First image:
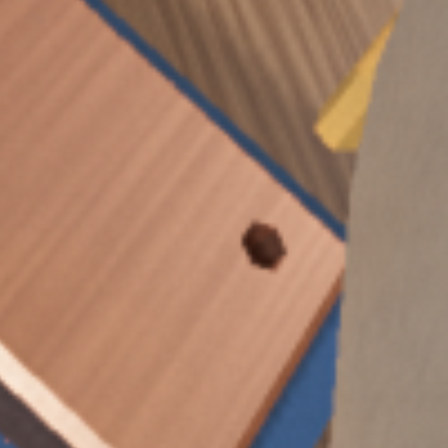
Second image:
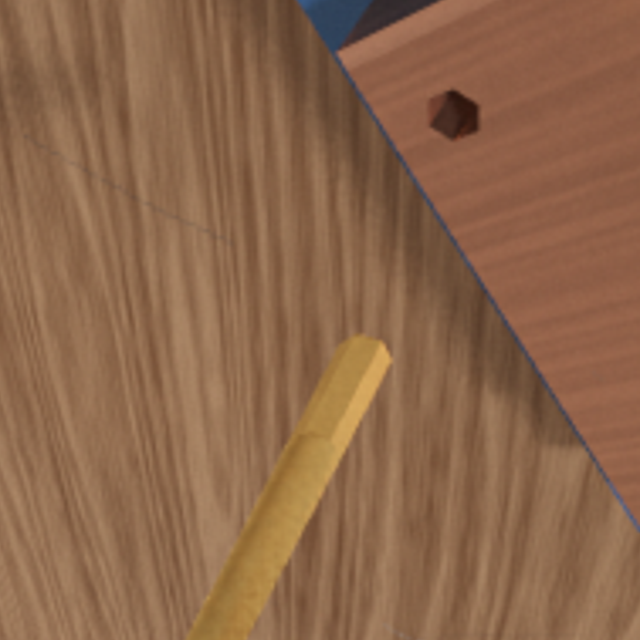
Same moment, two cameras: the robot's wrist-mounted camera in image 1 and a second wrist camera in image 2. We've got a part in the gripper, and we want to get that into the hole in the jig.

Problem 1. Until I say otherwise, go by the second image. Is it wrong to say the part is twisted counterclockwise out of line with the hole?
No

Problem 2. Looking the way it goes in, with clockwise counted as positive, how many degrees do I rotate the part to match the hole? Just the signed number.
+16

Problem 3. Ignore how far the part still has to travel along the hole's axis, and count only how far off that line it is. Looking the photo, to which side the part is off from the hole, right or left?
Right

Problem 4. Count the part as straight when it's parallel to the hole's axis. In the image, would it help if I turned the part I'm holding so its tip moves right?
Yes

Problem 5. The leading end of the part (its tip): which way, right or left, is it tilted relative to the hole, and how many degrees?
Left, 7°

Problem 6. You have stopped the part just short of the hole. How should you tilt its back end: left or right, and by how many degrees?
Left, 7°

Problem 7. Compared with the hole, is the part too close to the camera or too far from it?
Too close

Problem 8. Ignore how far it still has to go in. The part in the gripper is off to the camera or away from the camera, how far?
To the camera, 0.7 mm.
